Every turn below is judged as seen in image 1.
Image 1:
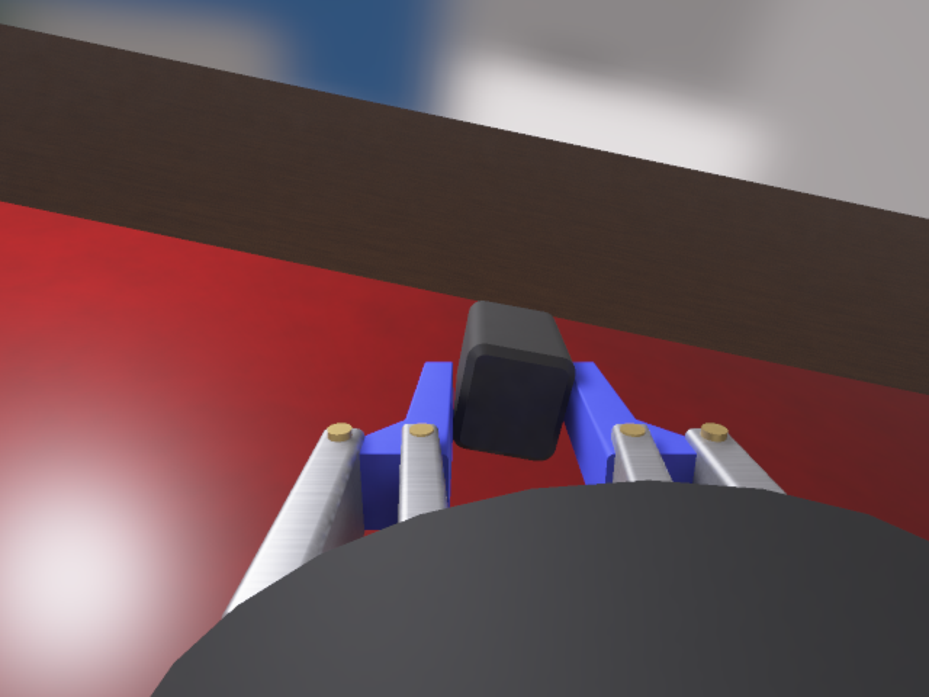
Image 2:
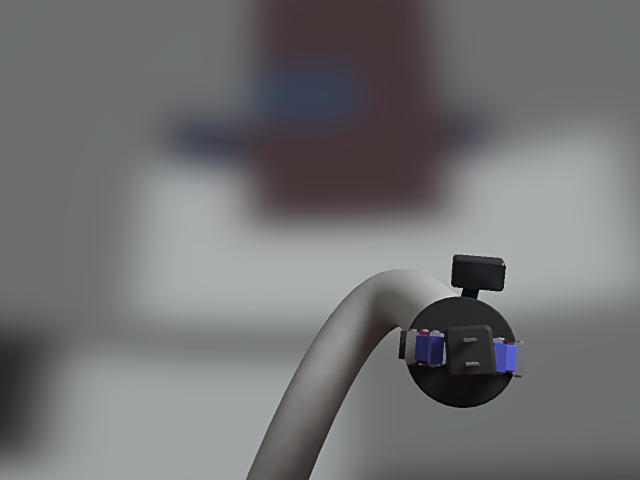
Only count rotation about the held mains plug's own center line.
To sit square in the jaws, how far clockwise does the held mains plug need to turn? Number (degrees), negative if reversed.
-10.5
